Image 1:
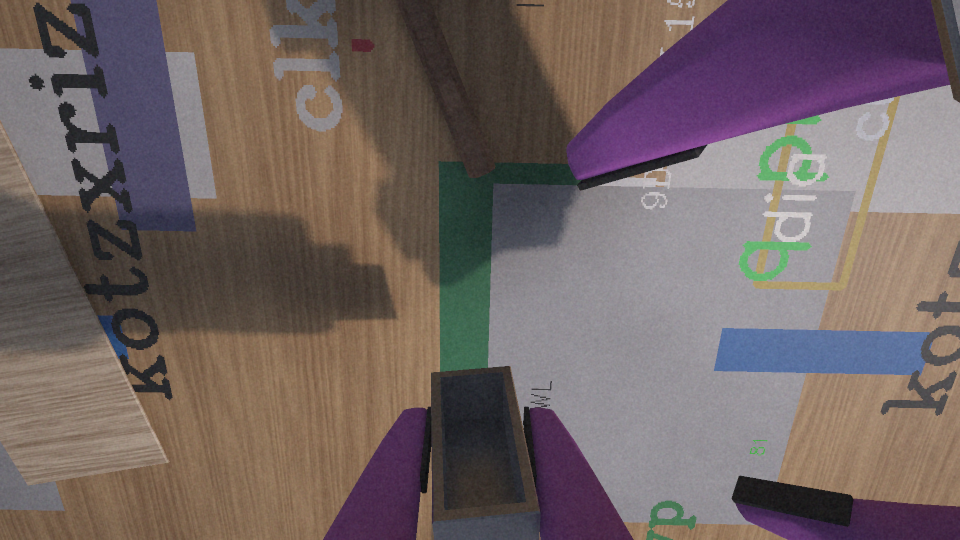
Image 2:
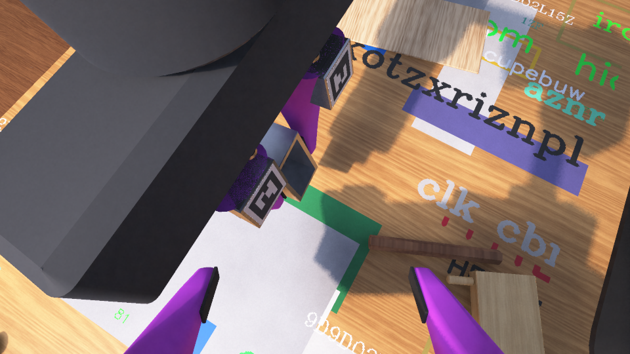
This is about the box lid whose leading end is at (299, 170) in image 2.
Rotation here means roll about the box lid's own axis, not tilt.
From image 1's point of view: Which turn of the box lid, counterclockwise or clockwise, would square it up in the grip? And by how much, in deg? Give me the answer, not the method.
clockwise, 4.9 deg
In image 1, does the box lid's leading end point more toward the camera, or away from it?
toward
